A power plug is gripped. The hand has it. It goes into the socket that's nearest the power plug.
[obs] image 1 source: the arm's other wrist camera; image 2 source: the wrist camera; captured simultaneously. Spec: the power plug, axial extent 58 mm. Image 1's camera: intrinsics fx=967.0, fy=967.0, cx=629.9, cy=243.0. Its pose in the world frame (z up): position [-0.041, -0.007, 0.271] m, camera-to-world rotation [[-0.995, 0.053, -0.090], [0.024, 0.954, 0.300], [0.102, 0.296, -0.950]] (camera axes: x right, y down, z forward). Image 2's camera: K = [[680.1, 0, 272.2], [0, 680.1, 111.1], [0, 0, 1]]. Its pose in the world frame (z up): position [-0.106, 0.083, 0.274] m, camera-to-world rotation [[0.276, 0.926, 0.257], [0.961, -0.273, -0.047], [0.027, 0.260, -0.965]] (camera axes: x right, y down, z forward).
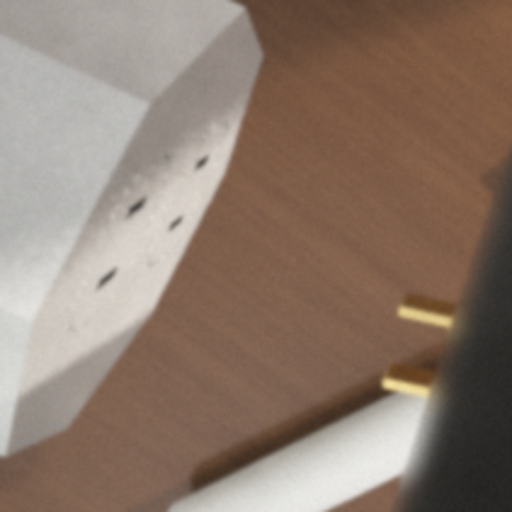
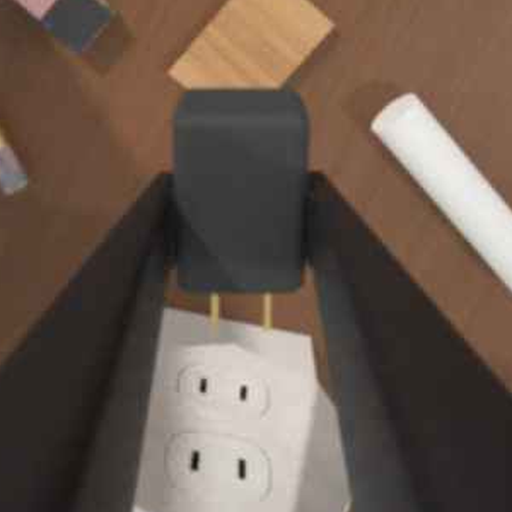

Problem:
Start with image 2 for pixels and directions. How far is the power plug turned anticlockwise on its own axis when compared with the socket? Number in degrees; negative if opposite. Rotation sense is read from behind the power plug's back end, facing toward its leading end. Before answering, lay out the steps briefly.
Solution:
Across its leading end, its midline runs from [212, 326] to [269, 325]
Matched to the socket, that would run from [212, 325] to [269, 325]
So it's rolled about 2° anticlockwise
Final answer: +2
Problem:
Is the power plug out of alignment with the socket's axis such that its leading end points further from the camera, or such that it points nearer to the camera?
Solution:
Further
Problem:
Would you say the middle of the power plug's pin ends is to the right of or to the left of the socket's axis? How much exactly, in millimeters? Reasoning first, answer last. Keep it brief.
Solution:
Leading end at [241, 325], socket at [218, 464]
Gap along the axis ≈ 42.9 mm
Pushed straight in, it lands at [204, 465]
Its miss has a component of 13.5 px to the left
Scale that way ≈ 3.78 px/mm
Offset = 13.5 / 3.78 = 3.6 mm
Final answer: 3.6 mm left
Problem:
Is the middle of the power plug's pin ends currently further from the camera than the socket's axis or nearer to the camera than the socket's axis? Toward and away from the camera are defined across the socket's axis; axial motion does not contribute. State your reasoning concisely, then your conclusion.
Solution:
Image 2: leading end at [241, 325], socket at [218, 464]
Image 1: leading end at [393, 339], socket at [121, 242]
Let g be the gap along the axis, d the offset away from image 2's camera, and s the offset to the right in image 2
s ≈ -3.6 mm
In image 2 it looks 30.8 mm out along the axis: 0.75 g + 0.67 d + 0.01 s = 30.8
In image 1 it looks 41.5 mm out along the axis: 0.98 g + 0.2 d + 0.06 s = 41.5
Solving: g = 43.0 mm, d = -2.1 mm
Final answer: Nearer
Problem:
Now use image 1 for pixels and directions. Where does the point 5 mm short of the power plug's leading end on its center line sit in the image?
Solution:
[424, 346]
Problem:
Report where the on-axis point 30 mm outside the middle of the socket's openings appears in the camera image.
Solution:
[308, 323]
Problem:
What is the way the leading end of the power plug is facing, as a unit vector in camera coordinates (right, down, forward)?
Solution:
[-0.96, -0.24, -0.13]
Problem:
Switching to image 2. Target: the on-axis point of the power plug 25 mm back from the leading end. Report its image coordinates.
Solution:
[241, 235]
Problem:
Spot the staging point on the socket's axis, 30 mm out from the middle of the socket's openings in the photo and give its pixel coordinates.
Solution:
[244, 369]
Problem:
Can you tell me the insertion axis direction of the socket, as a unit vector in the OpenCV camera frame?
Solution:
[-0.24, 0.94, 0.25]
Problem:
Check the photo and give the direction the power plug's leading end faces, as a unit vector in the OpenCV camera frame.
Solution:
[-0.01, 0.95, 0.31]
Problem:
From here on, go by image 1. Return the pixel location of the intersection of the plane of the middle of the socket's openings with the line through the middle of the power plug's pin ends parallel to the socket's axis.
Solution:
[127, 223]
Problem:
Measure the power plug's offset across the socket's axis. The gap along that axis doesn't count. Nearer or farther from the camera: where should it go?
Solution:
farther
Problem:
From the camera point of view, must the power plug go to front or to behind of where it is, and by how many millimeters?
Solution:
To behind, 2.7 mm
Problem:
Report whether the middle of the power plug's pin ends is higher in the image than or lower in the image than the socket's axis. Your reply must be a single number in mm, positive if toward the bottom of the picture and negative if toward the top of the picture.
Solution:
-2.9
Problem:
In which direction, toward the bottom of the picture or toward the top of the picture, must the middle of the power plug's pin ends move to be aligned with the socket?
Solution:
Down
